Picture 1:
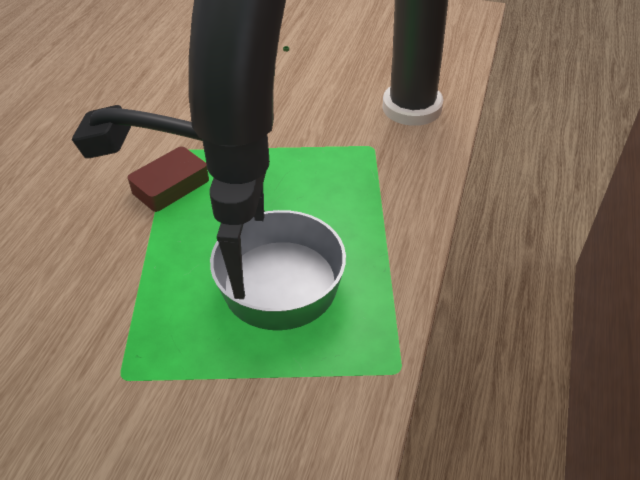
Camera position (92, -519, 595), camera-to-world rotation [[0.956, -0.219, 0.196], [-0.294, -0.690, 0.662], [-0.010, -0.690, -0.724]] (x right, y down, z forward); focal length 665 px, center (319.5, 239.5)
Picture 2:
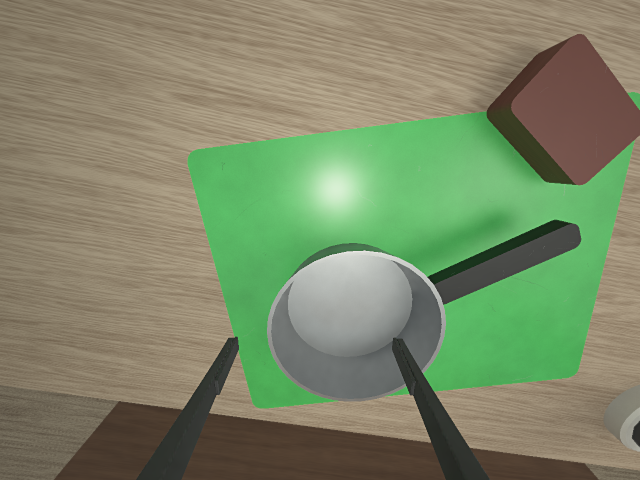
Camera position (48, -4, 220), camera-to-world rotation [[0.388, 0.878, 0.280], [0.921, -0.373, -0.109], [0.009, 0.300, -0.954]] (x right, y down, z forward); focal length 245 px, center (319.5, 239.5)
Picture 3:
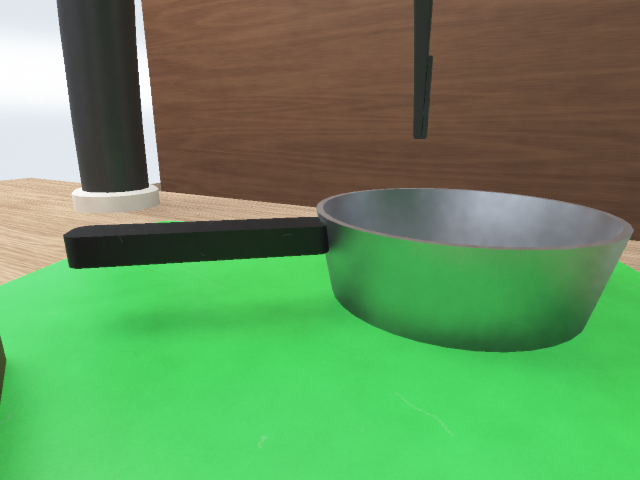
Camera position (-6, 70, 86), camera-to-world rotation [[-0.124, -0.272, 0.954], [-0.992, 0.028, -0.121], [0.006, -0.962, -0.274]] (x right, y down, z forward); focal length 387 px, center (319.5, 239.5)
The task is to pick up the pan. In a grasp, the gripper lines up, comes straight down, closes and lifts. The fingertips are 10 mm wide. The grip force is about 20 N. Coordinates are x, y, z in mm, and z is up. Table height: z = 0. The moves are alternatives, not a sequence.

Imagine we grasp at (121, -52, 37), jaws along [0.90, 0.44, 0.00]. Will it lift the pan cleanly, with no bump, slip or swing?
No.

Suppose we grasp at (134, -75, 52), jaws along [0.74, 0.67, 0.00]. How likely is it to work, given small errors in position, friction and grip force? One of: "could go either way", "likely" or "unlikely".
unlikely
